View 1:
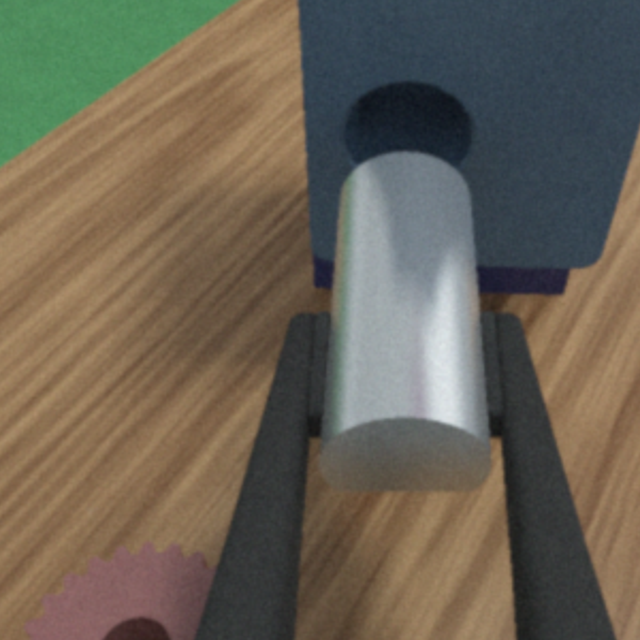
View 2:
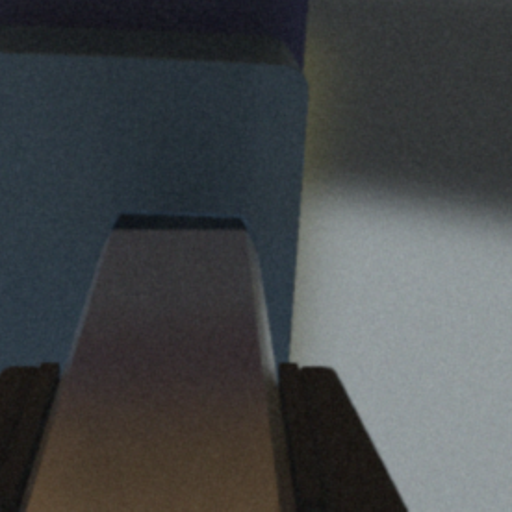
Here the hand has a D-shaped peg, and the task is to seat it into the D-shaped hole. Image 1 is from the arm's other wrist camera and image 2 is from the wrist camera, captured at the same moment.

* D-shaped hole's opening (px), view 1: (408, 139)
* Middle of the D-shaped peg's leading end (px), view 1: (405, 203)
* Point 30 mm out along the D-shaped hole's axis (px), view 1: (408, 238)
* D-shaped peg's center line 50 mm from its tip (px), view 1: (405, 409)
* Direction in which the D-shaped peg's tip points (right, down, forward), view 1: [0.00, -0.72, 0.69]
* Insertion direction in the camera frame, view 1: [0.00, -0.72, 0.69]
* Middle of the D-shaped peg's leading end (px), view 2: (179, 273)
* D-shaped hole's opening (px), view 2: (179, 257)
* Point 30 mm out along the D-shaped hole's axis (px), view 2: (171, 351)
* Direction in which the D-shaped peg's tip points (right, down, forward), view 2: [0.00, -0.20, 0.98]
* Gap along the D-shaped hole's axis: 15 mm
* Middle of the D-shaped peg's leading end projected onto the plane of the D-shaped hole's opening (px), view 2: (182, 233)
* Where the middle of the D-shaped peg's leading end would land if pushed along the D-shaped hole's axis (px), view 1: (405, 157)
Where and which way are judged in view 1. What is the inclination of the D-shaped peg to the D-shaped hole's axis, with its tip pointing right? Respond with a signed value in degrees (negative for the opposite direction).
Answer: 0.0
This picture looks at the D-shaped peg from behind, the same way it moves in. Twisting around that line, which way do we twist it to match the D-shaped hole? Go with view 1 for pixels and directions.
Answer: Clockwise.
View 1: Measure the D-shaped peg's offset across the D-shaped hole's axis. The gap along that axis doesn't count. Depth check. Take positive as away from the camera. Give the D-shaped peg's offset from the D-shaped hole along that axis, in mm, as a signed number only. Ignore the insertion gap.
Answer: +5
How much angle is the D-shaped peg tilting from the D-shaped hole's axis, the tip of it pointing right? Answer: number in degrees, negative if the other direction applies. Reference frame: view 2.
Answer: 0.0
